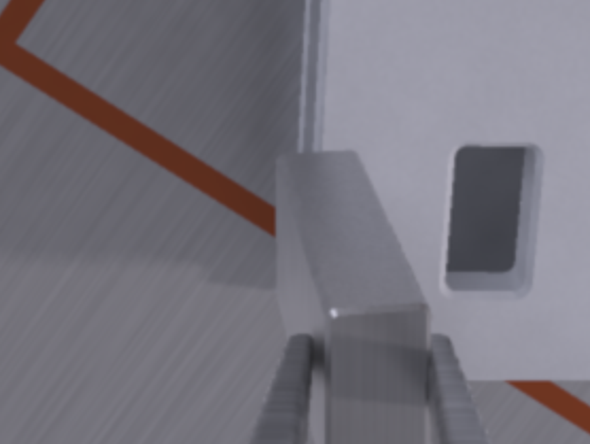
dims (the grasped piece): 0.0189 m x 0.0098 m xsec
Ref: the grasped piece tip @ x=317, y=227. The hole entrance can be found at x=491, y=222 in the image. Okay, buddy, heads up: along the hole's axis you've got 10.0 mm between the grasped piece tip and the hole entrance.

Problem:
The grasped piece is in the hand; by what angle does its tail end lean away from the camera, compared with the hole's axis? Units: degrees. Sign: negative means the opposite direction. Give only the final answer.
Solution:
1
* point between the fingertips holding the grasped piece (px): x=369, y=350
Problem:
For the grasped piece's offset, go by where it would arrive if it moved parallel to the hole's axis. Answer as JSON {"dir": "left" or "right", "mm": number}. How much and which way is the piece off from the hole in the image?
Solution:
{"dir": "left", "mm": 19.7}
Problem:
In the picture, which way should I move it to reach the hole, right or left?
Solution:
right
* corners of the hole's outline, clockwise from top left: x=456, y=147, x=538, y=149, x=524, y=294, x=445, y=293
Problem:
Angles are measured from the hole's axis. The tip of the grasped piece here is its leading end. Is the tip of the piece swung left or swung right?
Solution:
It's swung left.
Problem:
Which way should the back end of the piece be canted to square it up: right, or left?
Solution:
It should be canted left.
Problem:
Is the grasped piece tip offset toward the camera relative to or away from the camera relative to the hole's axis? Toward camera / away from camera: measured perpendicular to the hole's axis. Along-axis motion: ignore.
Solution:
toward
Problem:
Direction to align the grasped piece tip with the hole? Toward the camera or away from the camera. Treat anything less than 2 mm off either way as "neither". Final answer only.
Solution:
away
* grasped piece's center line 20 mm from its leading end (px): x=342, y=299
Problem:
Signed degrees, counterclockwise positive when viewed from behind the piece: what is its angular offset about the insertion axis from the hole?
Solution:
+3
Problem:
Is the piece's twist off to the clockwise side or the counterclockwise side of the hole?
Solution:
counterclockwise
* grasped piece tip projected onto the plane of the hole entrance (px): x=310, y=196
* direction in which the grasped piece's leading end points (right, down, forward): [-0.16, -0.28, 0.95]
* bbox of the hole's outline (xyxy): [445, 147, 538, 294]
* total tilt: 2°
